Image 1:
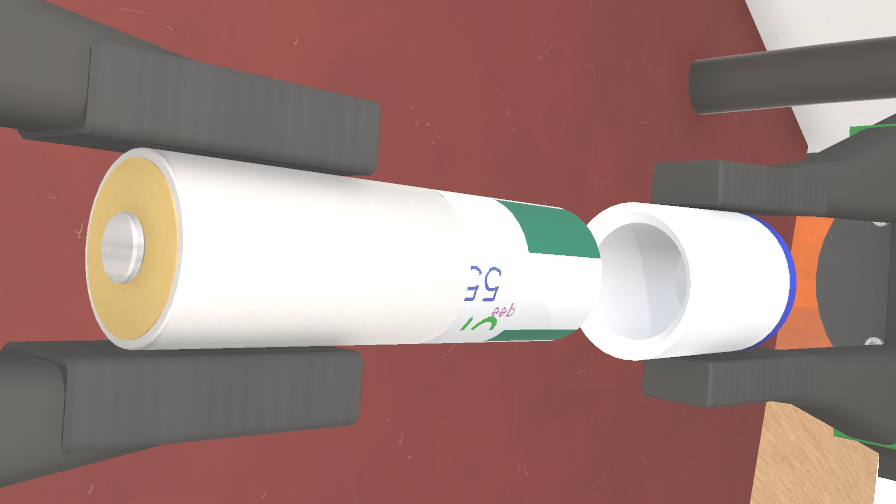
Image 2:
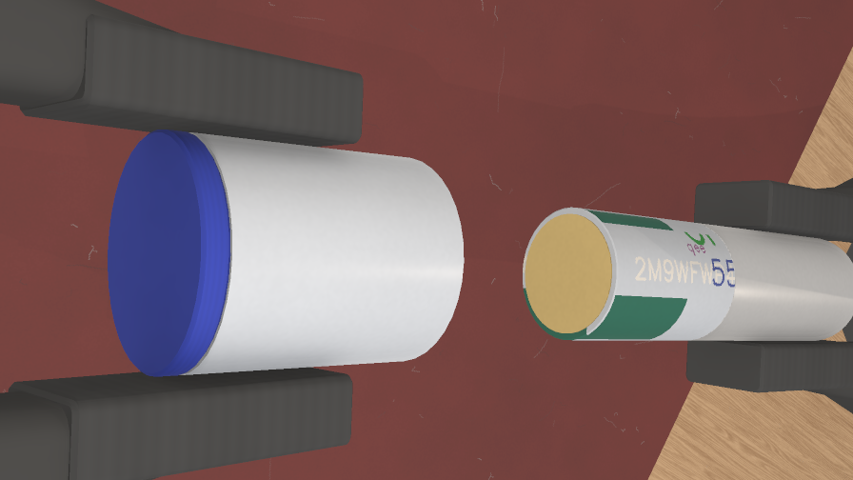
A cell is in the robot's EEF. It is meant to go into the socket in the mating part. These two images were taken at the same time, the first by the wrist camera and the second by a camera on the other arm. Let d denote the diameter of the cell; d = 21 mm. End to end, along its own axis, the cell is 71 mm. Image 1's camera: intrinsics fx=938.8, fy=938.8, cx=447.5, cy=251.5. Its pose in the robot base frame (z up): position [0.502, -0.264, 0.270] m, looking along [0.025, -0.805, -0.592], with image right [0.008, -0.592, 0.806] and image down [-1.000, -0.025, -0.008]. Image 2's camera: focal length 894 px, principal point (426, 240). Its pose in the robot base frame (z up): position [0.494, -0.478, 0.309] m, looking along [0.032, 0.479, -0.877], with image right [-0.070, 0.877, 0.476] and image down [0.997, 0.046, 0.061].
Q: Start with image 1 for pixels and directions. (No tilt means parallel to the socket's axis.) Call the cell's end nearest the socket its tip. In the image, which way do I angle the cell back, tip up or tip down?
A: Tip up
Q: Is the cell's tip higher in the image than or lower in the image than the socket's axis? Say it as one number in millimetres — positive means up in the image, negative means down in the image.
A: +1
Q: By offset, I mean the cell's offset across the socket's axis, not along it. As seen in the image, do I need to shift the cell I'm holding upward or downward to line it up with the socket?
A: downward
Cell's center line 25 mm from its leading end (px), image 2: (667, 280)
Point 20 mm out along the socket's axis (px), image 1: (558, 280)
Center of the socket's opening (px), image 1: (629, 281)
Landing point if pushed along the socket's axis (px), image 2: (420, 270)
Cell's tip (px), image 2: (565, 273)
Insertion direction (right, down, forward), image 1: [0.72, 0.02, 0.69]
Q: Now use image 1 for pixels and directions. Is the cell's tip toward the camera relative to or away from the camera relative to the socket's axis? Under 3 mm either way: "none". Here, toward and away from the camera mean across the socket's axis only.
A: Toward
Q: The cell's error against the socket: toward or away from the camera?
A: Toward
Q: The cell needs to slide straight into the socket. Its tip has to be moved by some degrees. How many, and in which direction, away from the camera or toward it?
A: 3 degrees, toward the camera.
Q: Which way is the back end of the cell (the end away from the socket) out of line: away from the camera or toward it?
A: Toward it
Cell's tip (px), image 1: (547, 273)
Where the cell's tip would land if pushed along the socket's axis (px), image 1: (654, 274)
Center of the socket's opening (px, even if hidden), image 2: (397, 258)
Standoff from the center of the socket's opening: 29 mm
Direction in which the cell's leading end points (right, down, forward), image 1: [0.69, 0.05, 0.72]
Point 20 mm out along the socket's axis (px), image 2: (499, 261)
